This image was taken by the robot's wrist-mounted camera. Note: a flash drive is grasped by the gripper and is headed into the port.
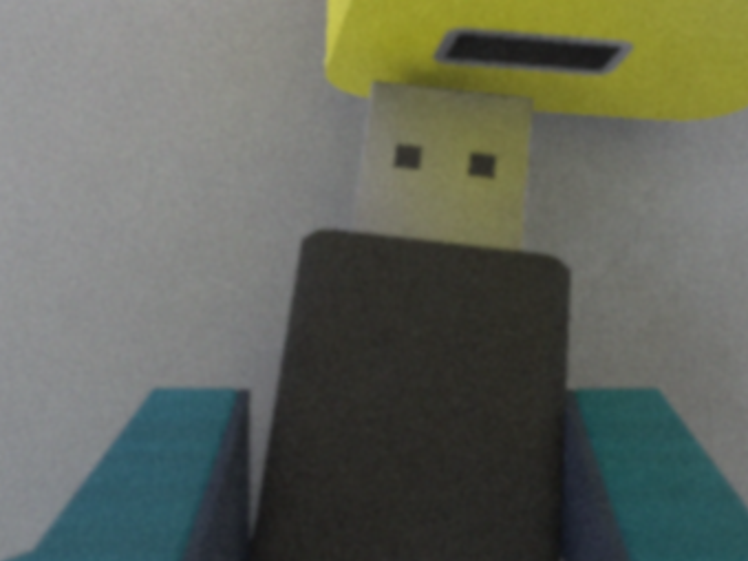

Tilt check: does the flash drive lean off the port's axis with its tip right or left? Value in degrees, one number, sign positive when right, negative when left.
+6
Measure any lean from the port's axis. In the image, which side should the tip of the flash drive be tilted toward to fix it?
Left
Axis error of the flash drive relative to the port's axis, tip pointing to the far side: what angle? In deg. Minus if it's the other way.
+4
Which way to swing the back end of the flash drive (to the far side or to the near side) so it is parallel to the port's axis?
far side
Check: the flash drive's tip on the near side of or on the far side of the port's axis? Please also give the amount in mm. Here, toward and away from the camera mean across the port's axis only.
far side, 2.9 mm
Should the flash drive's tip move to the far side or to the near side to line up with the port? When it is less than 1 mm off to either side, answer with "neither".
near side
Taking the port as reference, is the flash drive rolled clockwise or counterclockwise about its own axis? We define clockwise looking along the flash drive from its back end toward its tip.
counterclockwise
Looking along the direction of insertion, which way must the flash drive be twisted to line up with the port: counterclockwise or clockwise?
clockwise
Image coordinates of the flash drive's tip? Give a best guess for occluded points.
(451, 100)
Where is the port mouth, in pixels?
(532, 52)
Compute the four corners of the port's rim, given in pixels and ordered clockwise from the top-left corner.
(458, 31), (624, 45), (601, 71), (442, 58)
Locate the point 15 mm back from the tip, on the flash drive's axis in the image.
(430, 303)
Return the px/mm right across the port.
13.6
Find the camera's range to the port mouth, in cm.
8.9 cm
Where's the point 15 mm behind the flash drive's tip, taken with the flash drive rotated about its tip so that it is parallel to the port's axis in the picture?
(455, 307)
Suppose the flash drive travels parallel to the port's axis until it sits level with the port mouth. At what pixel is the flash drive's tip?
(450, 69)
